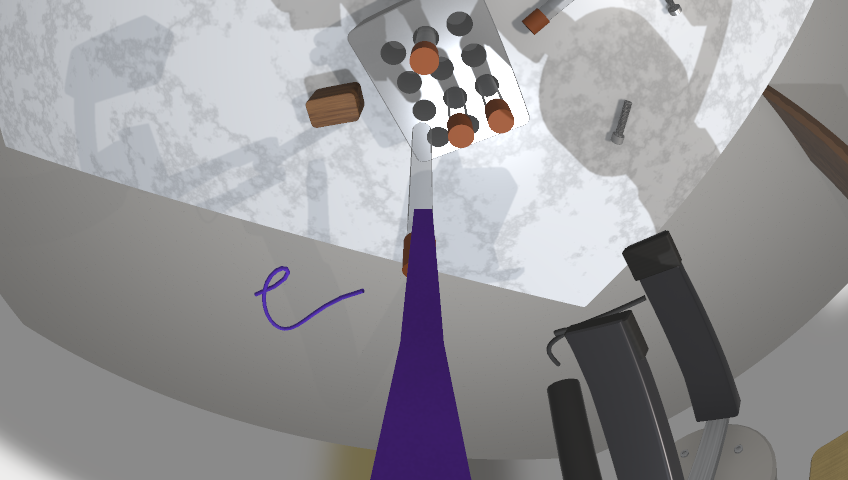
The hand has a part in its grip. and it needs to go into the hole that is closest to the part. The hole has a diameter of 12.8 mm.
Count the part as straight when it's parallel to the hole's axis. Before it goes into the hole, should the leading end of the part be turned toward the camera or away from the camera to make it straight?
away
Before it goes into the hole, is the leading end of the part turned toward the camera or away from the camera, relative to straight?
toward
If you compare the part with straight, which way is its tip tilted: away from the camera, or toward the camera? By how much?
Toward the camera, 7 degrees
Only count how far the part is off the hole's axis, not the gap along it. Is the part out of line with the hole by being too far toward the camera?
No
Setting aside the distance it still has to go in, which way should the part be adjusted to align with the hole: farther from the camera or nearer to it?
Nearer
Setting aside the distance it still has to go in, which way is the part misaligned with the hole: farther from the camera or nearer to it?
Farther
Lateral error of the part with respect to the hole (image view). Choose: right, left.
Left
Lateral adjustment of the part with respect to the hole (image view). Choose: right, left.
Right
